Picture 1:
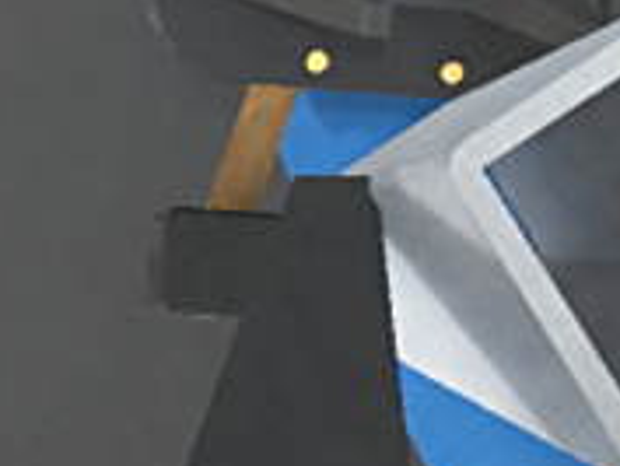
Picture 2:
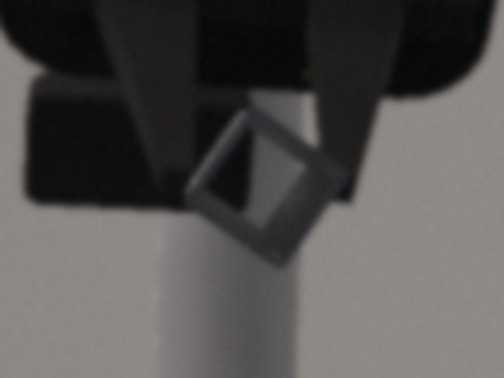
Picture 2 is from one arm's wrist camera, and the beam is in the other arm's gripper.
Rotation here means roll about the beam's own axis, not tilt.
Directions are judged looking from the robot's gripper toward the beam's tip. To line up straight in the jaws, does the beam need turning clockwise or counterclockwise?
Clockwise
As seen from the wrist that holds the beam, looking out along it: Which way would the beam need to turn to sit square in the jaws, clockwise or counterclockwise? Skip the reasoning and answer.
Clockwise
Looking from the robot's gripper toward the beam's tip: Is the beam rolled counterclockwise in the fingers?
Yes
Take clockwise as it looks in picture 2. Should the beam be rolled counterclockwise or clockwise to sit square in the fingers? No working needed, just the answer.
Counterclockwise
